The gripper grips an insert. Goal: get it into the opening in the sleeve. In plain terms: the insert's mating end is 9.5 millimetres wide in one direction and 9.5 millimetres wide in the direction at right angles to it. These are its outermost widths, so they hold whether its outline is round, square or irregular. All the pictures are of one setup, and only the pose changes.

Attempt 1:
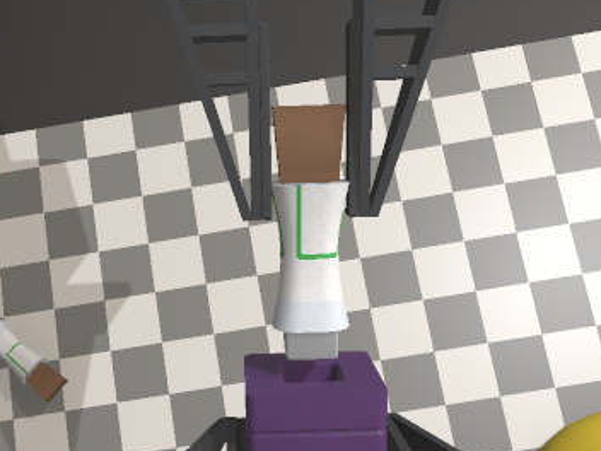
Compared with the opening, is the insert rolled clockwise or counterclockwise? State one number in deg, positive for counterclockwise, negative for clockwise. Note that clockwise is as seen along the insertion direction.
0
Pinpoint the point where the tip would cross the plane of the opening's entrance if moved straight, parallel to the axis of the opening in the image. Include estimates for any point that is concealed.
(310, 371)

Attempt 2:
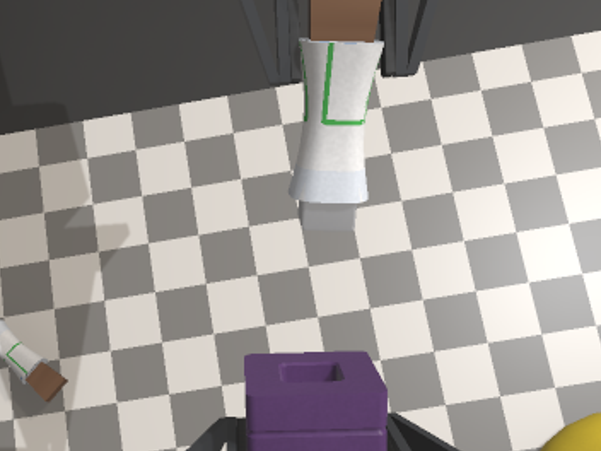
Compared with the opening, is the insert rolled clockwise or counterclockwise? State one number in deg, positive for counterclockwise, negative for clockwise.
0
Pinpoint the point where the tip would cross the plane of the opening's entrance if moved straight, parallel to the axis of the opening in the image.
(325, 368)

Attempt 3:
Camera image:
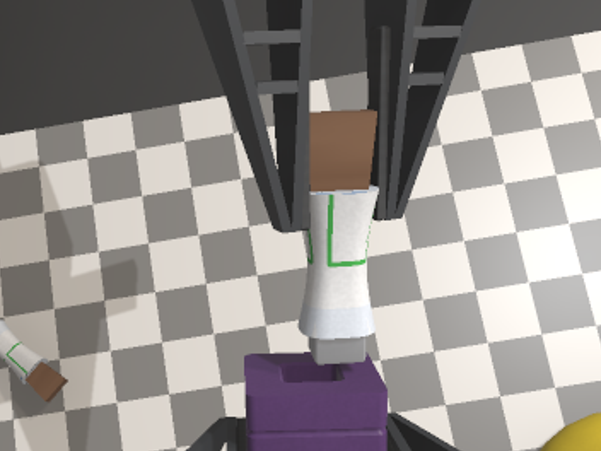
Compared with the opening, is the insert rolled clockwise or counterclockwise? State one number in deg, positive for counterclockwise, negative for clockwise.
+4
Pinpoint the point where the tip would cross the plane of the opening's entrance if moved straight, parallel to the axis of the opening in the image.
(336, 367)

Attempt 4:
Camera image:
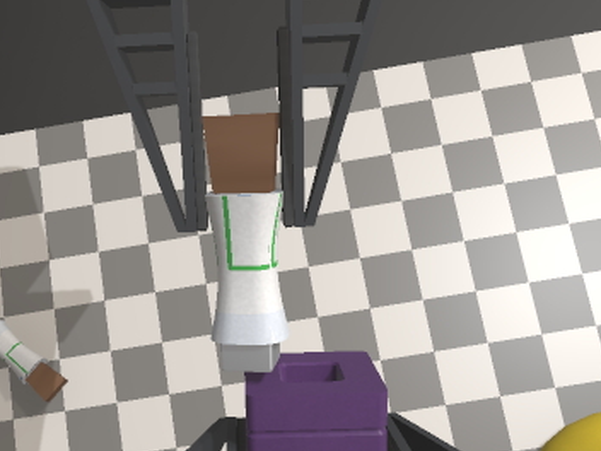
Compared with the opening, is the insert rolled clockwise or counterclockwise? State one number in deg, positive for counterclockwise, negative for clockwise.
-12
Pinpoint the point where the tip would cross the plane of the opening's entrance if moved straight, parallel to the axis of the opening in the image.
(252, 378)

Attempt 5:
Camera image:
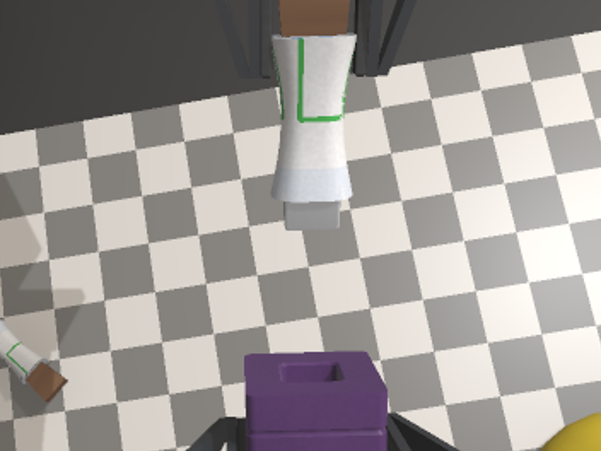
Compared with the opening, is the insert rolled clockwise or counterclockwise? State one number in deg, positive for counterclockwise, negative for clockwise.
-2
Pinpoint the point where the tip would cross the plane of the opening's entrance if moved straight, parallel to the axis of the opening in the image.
(312, 374)

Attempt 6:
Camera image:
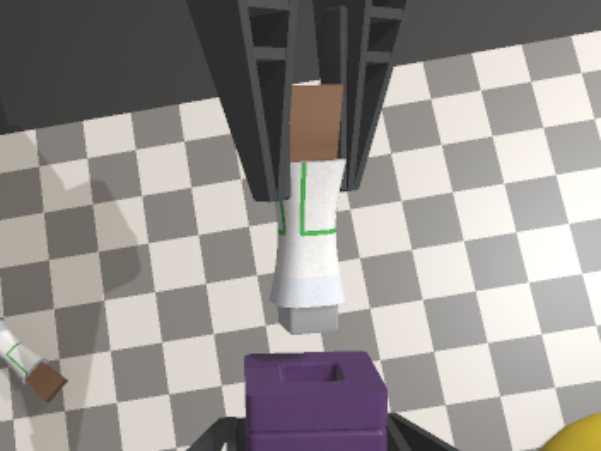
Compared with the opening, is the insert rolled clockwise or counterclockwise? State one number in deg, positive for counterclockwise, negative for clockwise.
+13
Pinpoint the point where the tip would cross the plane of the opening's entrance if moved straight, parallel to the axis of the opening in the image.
(307, 363)

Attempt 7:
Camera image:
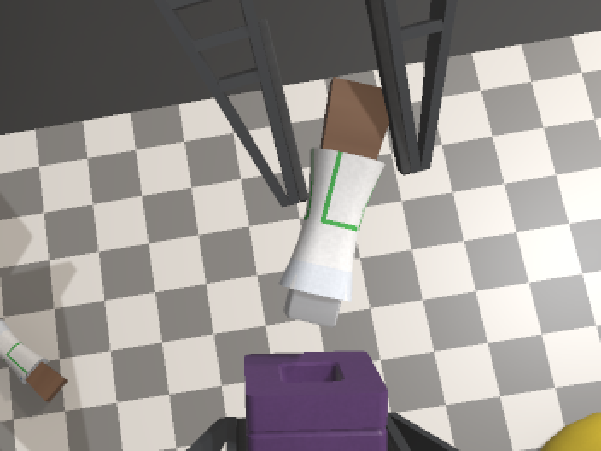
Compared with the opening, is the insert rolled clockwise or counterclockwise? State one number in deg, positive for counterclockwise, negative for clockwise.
0
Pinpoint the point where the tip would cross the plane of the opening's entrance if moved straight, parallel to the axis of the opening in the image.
(308, 363)

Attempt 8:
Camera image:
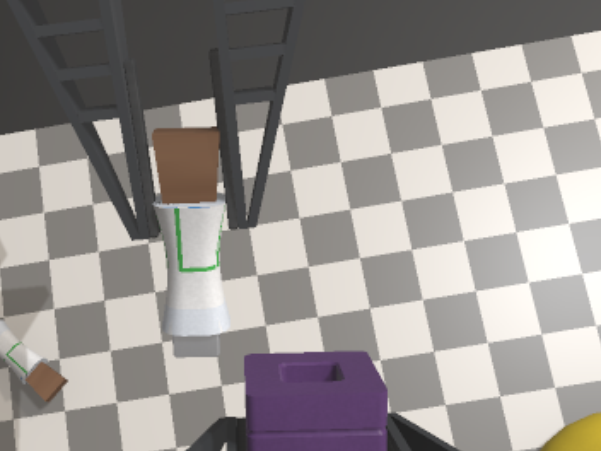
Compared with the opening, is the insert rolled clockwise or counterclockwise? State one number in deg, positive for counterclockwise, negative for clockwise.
0
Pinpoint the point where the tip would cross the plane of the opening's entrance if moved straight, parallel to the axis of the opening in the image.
(197, 351)
